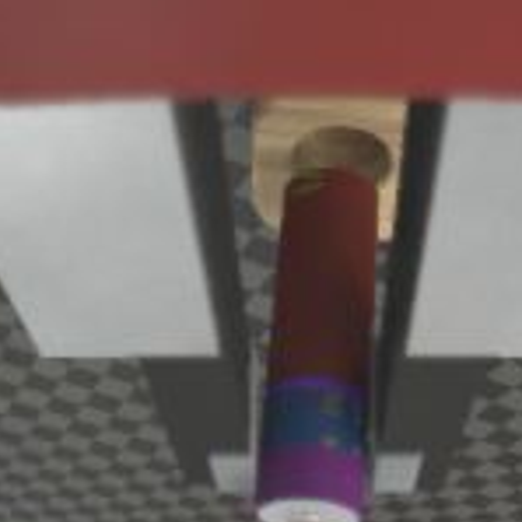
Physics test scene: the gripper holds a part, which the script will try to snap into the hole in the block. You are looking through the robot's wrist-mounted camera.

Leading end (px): (331, 194)
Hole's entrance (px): (341, 164)
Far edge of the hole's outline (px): (339, 196)
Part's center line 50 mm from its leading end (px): (314, 434)
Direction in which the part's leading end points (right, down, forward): [0.06, -0.93, 0.35]
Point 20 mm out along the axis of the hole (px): (336, 243)
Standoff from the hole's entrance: 6.1 mm
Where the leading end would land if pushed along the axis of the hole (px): (333, 171)
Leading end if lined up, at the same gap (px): (340, 187)
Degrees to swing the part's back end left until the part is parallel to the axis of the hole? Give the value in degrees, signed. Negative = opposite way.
0
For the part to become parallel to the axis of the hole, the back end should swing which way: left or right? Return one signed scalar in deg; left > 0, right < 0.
0
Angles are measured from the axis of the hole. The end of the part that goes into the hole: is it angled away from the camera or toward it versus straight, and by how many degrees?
Toward the camera, 6°
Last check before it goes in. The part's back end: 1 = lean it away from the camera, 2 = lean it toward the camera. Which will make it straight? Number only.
2
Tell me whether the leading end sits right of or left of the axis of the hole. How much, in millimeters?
Left, 1.5 mm
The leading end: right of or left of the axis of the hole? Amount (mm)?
Left, 1.5 mm
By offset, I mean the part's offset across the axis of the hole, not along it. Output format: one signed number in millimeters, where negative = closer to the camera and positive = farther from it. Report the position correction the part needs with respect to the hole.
-2.3
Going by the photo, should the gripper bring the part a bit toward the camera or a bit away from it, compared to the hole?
A bit toward the camera, 2.3 mm.
